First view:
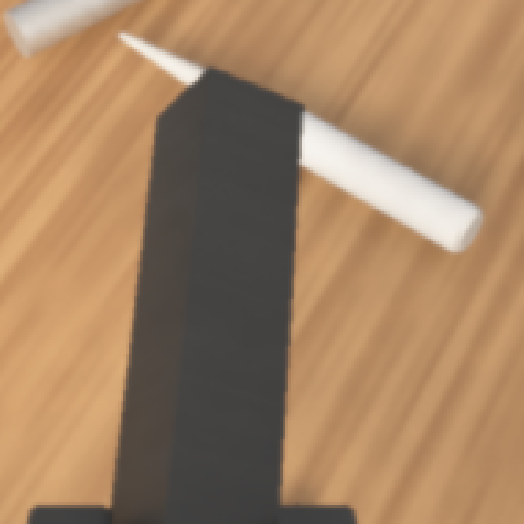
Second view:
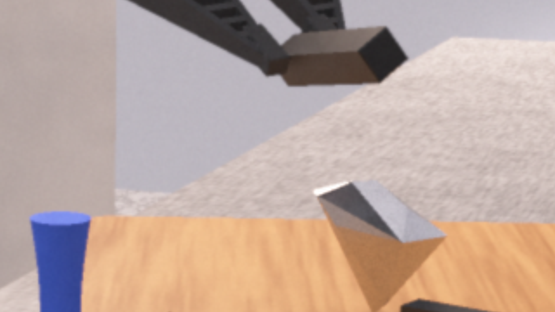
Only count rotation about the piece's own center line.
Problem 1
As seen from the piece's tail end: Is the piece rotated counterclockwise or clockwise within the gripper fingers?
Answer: clockwise
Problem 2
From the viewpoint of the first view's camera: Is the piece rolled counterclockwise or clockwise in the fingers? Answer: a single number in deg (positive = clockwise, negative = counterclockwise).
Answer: 29
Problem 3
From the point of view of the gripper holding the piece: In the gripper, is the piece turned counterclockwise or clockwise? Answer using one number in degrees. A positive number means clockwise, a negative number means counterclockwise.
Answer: 29
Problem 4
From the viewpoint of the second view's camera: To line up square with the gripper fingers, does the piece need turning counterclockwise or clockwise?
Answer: clockwise
